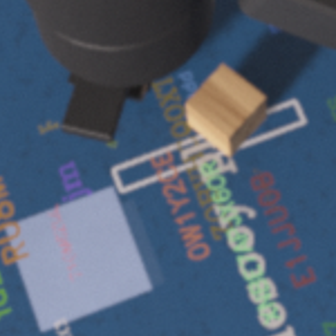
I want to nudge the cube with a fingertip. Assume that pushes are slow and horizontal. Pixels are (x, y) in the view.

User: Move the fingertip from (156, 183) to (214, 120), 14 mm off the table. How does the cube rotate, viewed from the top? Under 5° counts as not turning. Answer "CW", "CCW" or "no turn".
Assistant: no turn
